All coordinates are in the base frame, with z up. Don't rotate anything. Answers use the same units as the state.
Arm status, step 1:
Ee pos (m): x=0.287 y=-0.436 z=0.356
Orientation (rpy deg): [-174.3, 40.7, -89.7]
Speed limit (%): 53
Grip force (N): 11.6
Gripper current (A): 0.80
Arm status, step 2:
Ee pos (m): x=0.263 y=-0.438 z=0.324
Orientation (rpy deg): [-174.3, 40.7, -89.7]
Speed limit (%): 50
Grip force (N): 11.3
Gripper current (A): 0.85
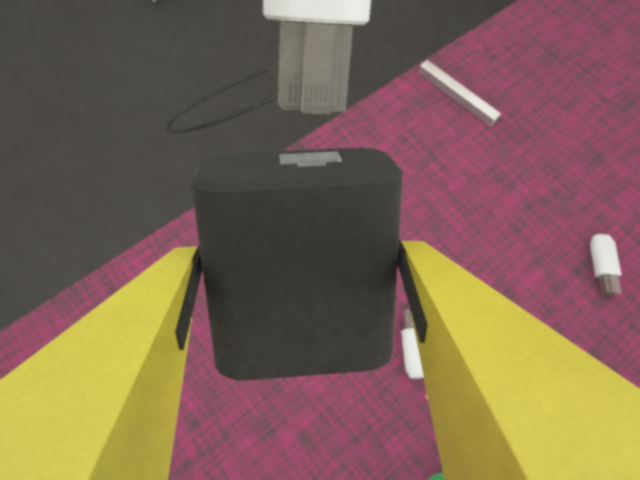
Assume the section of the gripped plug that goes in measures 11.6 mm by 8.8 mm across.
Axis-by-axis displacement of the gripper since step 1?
x=-0.024 y=-0.002 z=-0.032
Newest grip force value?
11.3 N
